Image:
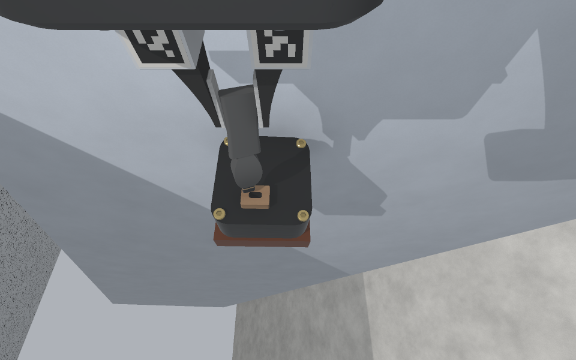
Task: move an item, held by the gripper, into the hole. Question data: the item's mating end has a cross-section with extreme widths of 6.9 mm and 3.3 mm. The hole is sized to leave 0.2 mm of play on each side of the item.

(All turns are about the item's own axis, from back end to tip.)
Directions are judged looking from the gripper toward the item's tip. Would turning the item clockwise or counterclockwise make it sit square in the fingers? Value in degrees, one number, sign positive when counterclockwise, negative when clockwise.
-21
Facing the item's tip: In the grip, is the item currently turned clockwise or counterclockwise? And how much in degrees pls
Clockwise, 21°
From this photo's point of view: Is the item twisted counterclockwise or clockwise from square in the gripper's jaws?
Counterclockwise
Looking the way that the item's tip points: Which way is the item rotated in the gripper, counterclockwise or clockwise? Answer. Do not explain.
Counterclockwise
